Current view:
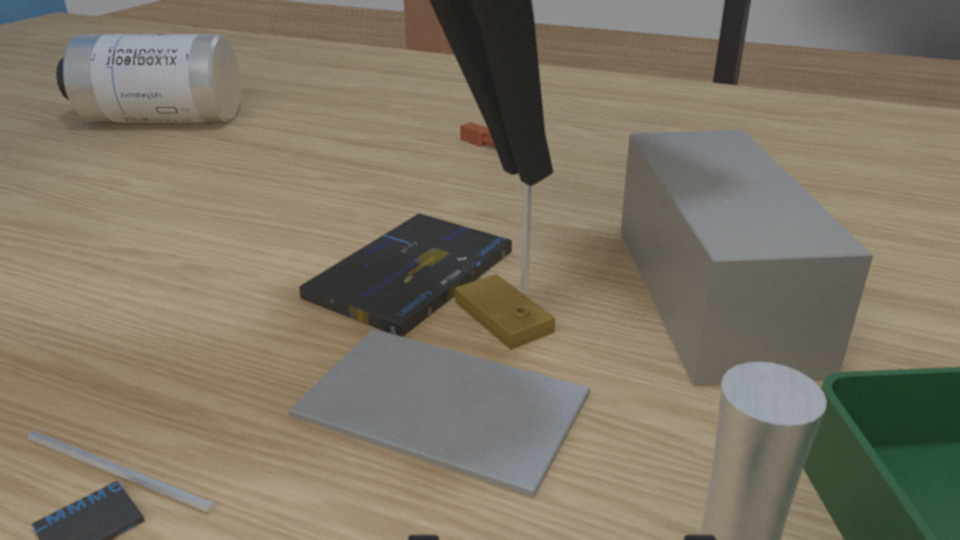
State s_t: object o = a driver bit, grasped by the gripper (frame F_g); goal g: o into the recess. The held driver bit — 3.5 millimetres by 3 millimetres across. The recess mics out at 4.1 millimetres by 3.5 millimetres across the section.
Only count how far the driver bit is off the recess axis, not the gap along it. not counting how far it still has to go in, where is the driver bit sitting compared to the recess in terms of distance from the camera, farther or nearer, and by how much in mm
nearer, 1.6 mm
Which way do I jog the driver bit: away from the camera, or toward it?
away
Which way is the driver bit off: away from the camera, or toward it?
toward
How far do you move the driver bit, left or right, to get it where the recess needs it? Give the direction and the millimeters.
1.3 mm left
